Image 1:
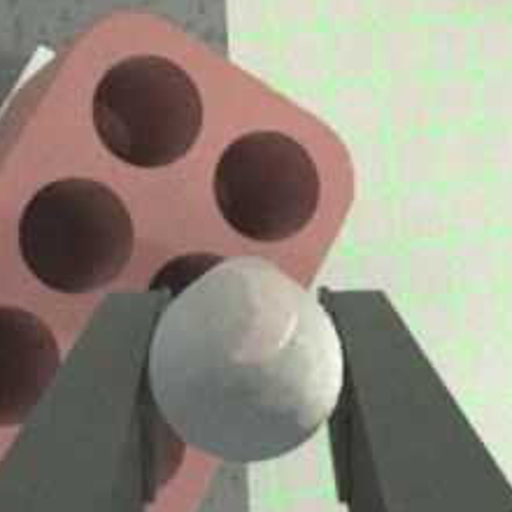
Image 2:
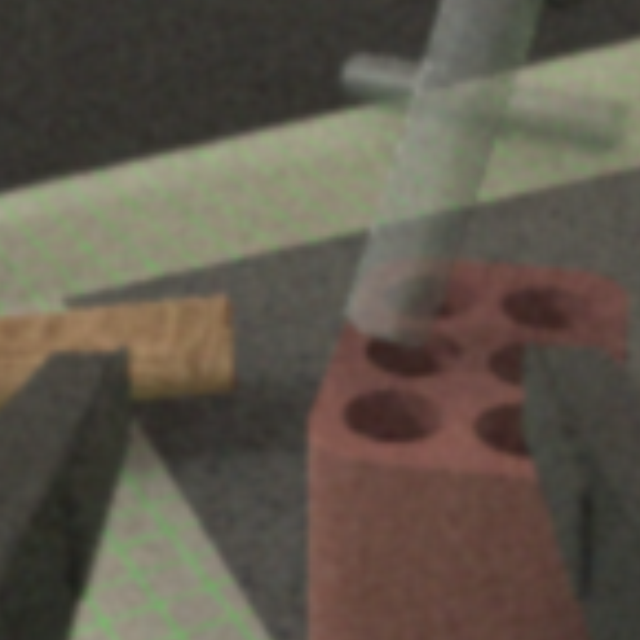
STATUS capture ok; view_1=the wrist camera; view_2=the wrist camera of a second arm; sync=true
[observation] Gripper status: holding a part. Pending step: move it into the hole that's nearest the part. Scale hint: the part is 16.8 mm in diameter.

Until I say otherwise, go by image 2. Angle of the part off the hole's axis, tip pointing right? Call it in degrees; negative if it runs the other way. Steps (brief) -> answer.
Tip at x=386, y=330
50 mm back along its center line: x=465, y=85
If it were straight, that would be at x=390, y=86
The difference has a component of 75.9 px right
At about 5.51 px/mm, that's 75.9 / 5.51 = 13.8 mm
Its rear end leans asin(13.8 / 50) = 16° that way, so its tip points left
Answer: -16
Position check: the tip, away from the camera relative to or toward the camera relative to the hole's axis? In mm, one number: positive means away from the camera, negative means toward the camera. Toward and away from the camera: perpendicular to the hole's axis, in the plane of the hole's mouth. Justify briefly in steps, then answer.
Image 2: tip at x=386, y=330, hole at x=413, y=352
Image 1: tip at x=244, y=309, hole at x=199, y=309
Let g be the gap along the axis, d the offset away from image 2's camera, and s the offset to the right in image 2
s ≈ -5.3 mm
In image 2 it looks 4.2 mm out along the axis: 0.87 g + 0.49 d = 4.2
In image 1 it looks 0.2 mm across the axis (down is positive): 0.91 d - 0.41 s = 0.2
Solving: g = 6.0 mm, d = -2.2 mm
Answer: -2.2
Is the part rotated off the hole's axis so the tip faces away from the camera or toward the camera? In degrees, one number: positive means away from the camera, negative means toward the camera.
-10
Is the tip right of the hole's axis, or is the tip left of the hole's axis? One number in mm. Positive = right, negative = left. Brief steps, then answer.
Tip at x=386, y=330, hole at x=413, y=352
Gap along the axis ≈ 6.0 mm
Pushed straight in, it lands at x=385, y=357
Its miss has a component of 27.5 px left
Scale that way ≈ 5.19 px/mm
Offset = 27.5 / 5.19 = 5.3 mm
Answer: -5.3
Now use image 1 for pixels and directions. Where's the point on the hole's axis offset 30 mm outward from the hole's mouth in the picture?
x=260, y=307
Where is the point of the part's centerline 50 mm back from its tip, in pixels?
x=245, y=326
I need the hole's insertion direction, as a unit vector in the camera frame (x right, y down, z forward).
[-0.28, 0.12, 0.95]
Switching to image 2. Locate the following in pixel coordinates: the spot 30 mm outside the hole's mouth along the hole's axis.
x=416, y=212
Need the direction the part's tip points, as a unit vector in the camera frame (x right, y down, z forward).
[-0.27, 0.93, 0.24]
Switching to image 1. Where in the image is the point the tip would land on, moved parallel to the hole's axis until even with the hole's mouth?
x=233, y=309
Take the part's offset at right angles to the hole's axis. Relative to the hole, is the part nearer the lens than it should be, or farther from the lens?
Farther
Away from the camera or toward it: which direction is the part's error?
Away from the camera.
